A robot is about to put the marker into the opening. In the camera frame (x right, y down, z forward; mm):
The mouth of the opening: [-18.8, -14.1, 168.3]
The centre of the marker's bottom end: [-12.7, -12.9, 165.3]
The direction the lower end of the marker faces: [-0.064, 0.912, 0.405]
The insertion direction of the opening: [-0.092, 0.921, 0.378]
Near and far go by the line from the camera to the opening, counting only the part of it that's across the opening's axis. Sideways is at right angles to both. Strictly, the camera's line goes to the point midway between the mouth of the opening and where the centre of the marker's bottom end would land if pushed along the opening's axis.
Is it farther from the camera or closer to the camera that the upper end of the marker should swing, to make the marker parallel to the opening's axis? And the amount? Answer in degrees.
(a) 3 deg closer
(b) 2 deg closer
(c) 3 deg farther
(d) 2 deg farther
d
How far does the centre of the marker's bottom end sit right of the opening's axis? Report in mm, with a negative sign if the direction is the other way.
6
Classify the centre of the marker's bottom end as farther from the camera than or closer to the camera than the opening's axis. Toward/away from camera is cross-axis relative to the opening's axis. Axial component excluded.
Closer
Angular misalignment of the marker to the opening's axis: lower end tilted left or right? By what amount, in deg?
Right, 2 deg
